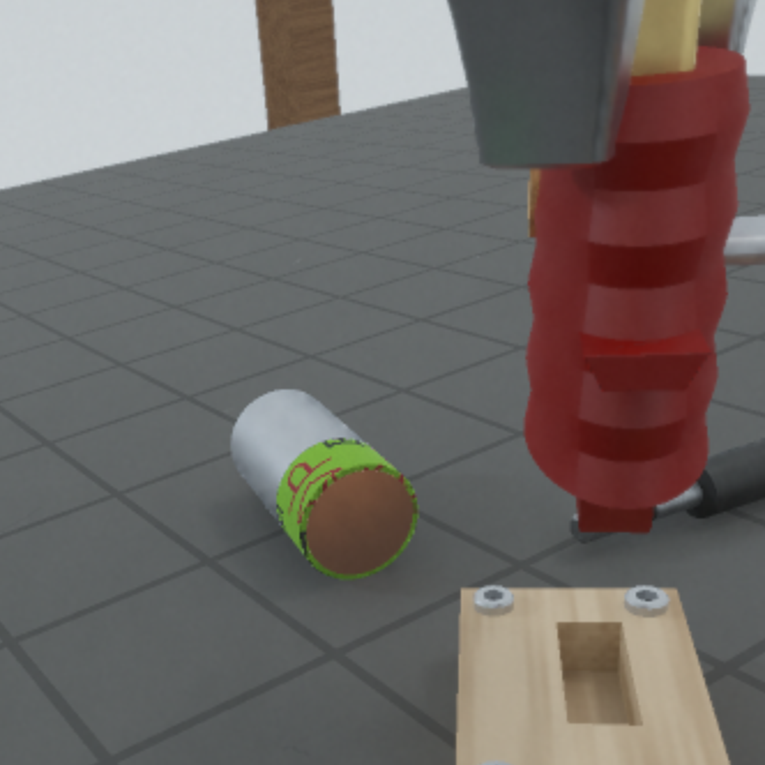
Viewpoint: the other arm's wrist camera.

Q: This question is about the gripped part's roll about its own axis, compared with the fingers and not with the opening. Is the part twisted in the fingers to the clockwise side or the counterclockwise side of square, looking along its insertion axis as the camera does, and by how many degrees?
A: the counterclockwise side, 22 degrees
